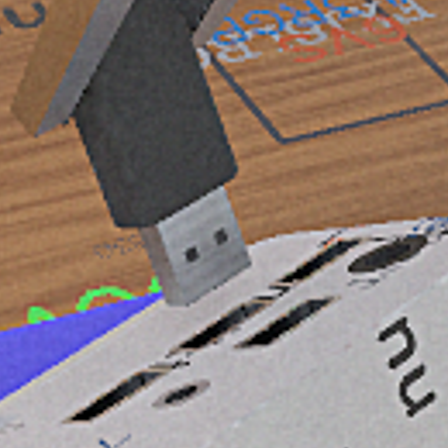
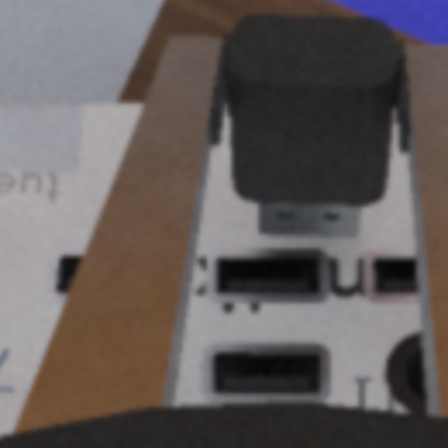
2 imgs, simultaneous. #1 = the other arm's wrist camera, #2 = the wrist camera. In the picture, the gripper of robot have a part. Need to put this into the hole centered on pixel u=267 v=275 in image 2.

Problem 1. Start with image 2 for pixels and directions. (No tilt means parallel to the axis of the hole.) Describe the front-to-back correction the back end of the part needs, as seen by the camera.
Leaning away from the camera

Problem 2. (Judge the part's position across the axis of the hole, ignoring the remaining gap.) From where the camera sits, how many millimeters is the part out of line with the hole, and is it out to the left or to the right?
5 mm, to the right

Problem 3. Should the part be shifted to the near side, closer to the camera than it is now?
Yes

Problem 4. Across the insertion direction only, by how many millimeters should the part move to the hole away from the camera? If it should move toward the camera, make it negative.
-5 mm

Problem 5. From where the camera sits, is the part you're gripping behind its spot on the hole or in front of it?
Behind
